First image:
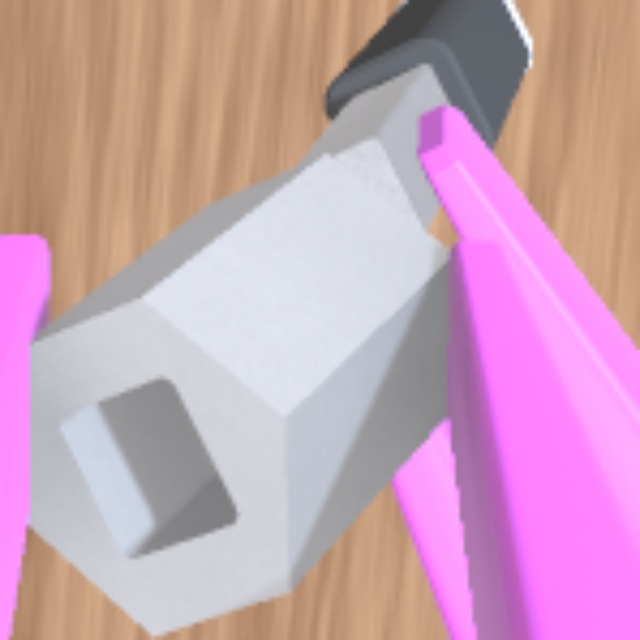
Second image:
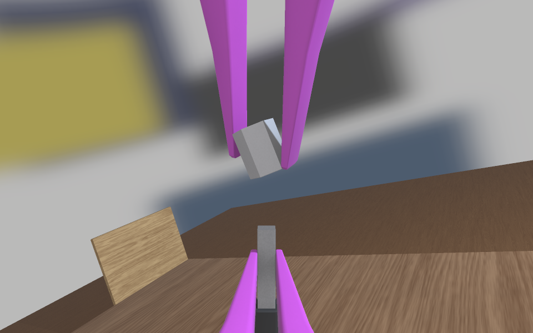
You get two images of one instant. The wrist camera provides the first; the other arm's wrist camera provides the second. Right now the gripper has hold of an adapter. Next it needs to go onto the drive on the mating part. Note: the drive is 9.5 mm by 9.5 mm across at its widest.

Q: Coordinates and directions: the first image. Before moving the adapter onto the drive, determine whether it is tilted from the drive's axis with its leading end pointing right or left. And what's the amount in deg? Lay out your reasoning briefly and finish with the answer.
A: Leading end at (331, 302)
20 mm back along its center line: (190, 429)
If it were straight, that would be at (285, 381)
The difference has a component of 99.1 px left
At about 15.42 px/mm, that's 99.1 / 15.42 = 6.4 mm
Its back end leans asin(6.4 / 20) = 19° that way, so its leading end points right
Answer: Right, 19°
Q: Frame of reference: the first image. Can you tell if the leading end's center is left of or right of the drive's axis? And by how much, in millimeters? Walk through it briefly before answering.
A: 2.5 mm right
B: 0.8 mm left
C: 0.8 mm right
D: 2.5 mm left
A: Leading end at (331, 302), drive at (352, 210)
Gap along the axis ≈ 30.1 mm
Pushed straight on, it lands at (382, 212)
Its miss has a component of 29.9 px right
Scale that way ≈ 11.75 px/mm
Offset = 29.9 / 11.75 = 2.5 mm
Answer: A
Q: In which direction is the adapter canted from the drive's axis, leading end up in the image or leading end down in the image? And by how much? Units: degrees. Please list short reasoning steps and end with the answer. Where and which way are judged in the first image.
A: Leading end at (331, 302)
20 mm back along its center line: (190, 429)
If it were straight, that would be at (285, 381)
The difference has a component of 59.4 px down in the image
At about 15.82 px/mm, that's 59.4 / 15.82 = 3.8 mm
Its back end leans asin(3.8 / 20) = 11° that way, so its leading end points up in the image
Answer: Up, 11°
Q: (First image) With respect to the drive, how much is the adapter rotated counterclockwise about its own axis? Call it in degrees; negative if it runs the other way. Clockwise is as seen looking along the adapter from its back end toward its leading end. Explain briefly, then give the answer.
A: Across its leading end, its midline runs from (267, 178) to (395, 427)
Matched to the drive, that would run from (268, 177) to (394, 428)
So it's rolled about 1° counterclockwise
Answer: 1
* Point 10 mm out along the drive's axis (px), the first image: (335, 237)
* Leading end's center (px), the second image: (270, 171)
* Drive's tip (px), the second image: (266, 227)
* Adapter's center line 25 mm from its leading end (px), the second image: (252, 126)
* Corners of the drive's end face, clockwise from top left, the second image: (257, 225), (275, 225), (275, 230), (257, 230)
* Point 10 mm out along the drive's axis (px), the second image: (266, 209)
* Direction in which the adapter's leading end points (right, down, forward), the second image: [0.37, 0.93, 0.07]
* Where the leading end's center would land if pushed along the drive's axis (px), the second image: (270, 228)
